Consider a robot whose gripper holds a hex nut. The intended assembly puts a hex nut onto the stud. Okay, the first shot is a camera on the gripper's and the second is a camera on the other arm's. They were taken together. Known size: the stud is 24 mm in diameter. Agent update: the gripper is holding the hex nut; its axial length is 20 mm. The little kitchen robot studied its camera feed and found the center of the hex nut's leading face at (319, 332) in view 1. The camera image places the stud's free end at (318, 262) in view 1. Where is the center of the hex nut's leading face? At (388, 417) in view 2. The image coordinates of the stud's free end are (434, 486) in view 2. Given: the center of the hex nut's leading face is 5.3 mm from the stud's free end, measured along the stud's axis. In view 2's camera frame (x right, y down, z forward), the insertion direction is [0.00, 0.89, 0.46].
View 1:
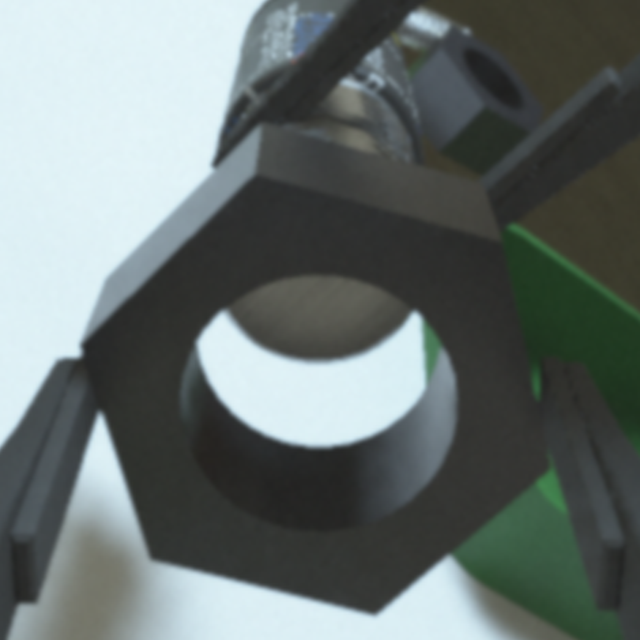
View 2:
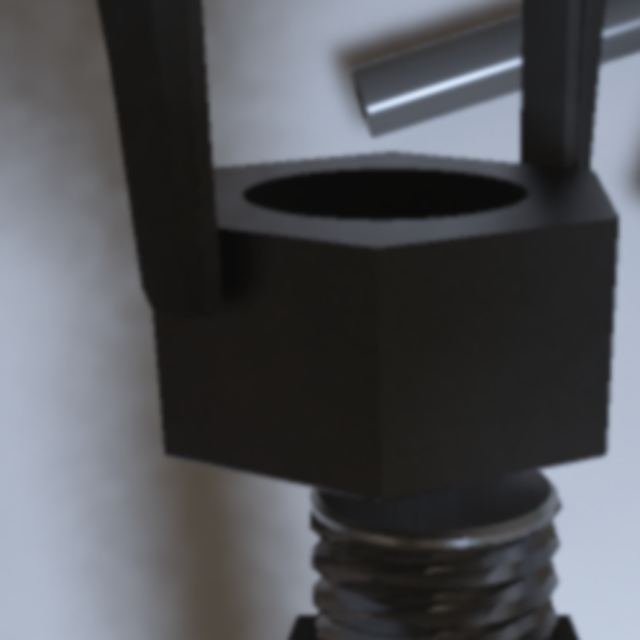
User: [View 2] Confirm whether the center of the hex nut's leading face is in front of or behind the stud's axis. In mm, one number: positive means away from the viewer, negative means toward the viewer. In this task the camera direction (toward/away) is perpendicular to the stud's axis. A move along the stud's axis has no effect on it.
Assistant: 4.0
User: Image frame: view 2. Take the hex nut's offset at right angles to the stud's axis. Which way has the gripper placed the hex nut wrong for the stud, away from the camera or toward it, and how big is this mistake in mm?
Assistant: Away from the camera, 4.0 mm.
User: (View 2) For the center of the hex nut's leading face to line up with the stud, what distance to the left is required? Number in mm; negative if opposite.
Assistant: -4.2
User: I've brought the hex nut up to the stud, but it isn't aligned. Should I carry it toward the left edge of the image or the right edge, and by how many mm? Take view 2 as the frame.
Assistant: The right edge, 4.2 mm
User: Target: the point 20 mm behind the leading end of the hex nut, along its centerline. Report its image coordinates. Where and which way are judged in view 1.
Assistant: (318, 406)
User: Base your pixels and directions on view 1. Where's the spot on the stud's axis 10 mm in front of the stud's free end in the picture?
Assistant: (317, 292)
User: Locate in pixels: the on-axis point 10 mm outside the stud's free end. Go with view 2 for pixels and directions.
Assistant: (434, 381)
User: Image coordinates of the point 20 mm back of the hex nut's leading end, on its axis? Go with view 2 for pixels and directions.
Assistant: (385, 196)
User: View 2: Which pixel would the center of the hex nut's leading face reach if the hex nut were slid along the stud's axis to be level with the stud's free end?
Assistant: (389, 471)
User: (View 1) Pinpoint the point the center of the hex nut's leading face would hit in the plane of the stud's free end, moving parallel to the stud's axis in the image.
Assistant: (319, 315)
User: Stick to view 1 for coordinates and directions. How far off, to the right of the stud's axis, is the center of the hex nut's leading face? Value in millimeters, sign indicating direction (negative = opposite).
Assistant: 0.2
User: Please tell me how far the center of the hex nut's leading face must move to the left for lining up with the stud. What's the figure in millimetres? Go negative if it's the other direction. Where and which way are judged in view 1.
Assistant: 0.2
